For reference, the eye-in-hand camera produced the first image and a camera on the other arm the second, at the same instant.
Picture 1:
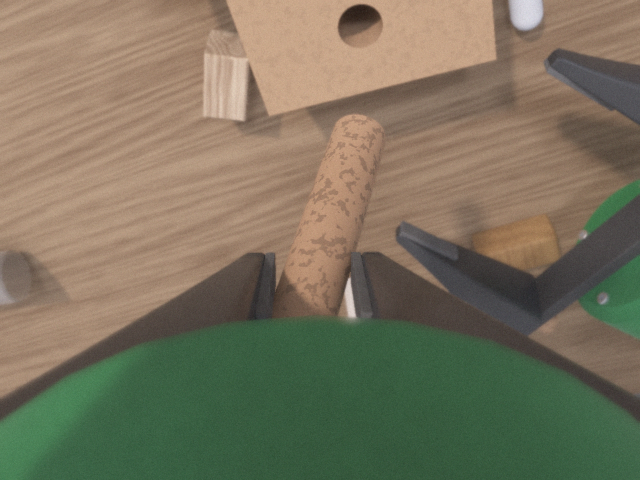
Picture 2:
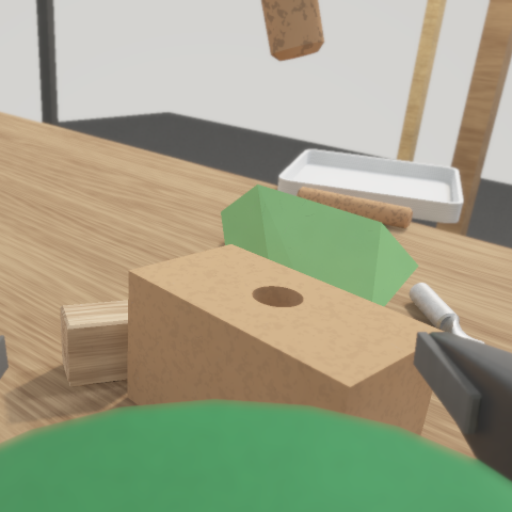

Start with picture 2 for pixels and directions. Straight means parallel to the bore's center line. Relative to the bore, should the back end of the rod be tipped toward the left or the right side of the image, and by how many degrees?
Toward the right side, 17.3 degrees
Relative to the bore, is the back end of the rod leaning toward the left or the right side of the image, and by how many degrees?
Toward the left side, 17.3 degrees
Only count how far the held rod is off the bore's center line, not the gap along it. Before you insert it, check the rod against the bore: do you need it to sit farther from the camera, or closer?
Closer
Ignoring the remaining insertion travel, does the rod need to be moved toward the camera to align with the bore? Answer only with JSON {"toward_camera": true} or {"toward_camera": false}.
{"toward_camera": true}
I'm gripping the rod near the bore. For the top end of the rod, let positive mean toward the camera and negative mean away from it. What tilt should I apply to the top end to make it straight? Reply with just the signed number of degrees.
6.7
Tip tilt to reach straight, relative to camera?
6.7° away from the camera.
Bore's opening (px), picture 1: (360, 26)
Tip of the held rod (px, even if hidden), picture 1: (361, 130)
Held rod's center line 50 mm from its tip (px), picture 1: (311, 289)
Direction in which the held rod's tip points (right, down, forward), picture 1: [0.26, -0.77, 0.58]
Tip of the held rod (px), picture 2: (298, 56)
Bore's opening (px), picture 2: (277, 296)
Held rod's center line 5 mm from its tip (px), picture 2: (295, 35)
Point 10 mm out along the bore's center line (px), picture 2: (281, 264)
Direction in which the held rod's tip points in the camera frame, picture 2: [0.21, 0.93, 0.29]
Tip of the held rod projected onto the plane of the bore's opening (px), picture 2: (270, 291)
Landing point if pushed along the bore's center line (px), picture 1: (348, 26)
